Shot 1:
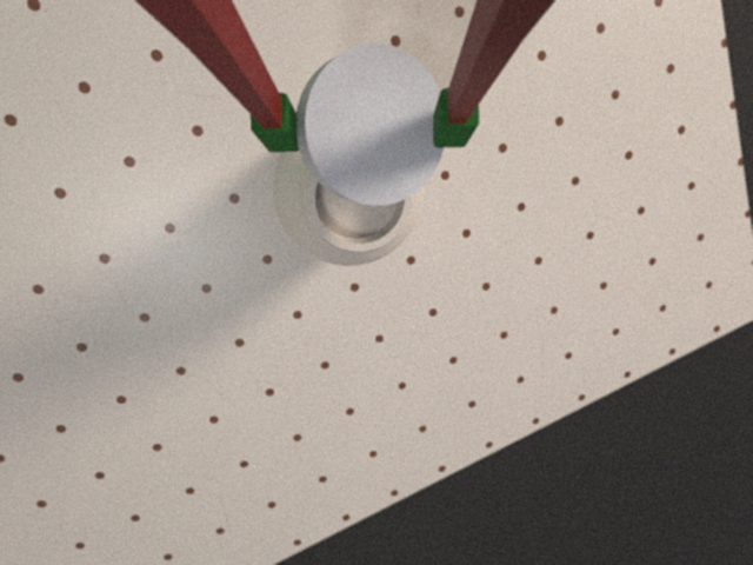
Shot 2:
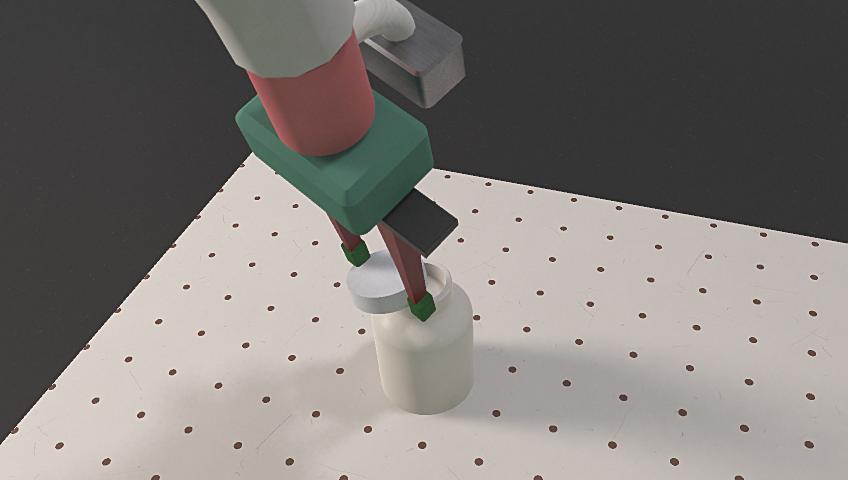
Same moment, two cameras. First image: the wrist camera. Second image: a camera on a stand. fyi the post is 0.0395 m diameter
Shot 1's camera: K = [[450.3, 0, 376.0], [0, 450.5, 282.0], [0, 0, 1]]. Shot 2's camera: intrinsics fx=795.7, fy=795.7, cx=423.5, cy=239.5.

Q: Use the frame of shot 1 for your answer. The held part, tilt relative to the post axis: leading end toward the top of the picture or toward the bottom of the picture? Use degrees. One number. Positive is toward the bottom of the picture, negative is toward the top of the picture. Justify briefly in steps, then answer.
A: Leading end at (365, 130)
10 mm back along its center line: (377, 128)
If it were straight, that would be at (370, 128)
The difference has a component of 0.1 px toward the top of the picture
At about 3.56 px/mm, that's 0.1 / 3.56 = 0.0 mm
Its tail end leans asin(0.0 / 10) = 0° that way
=> 0
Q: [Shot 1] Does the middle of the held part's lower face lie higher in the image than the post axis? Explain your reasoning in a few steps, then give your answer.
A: Leading end at (365, 130), post at (360, 199)
Gap along the axis ≈ 11.9 mm
Pushed straight on, it lands at (359, 131)
Its miss has a component of 67.5 px toward the top of the picture
Scale that way ≈ 2.96 px/mm
Offset = 67.5 / 2.96 = 22.8 mm
=> Yes
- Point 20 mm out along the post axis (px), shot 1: (370, 205)
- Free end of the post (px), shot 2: (419, 281)
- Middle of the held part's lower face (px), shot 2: (389, 288)
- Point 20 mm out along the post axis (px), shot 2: (416, 257)
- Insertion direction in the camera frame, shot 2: [0.06, 0.73, 0.68]
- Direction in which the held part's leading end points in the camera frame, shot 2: [0.21, 0.81, 0.55]
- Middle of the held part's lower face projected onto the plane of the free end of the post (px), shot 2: (391, 302)
